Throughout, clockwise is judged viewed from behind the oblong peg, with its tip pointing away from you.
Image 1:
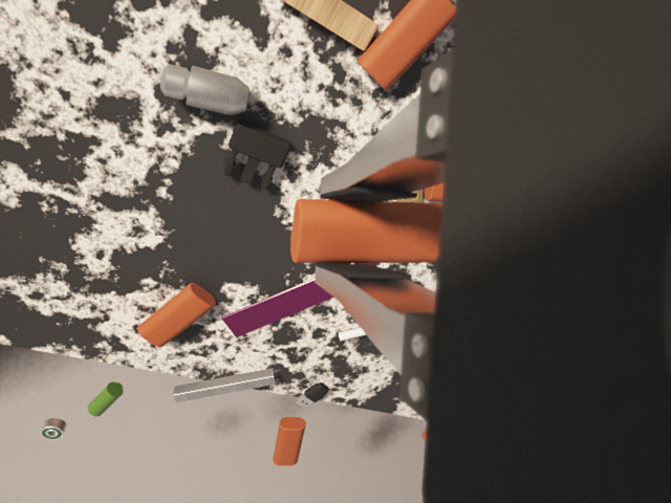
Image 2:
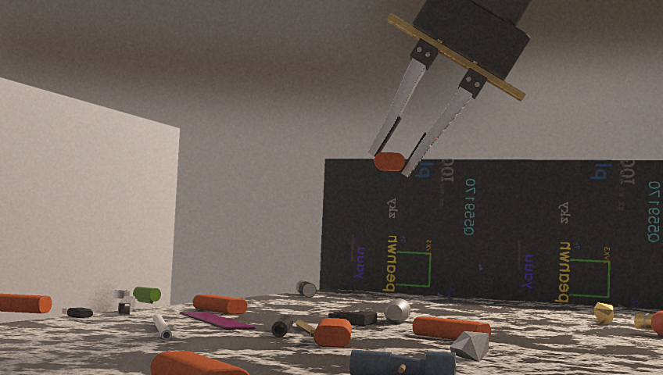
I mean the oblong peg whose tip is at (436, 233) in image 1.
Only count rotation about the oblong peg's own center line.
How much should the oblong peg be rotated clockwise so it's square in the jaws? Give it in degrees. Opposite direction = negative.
-30

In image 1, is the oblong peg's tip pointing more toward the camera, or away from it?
away

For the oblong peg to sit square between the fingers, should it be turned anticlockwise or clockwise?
anticlockwise
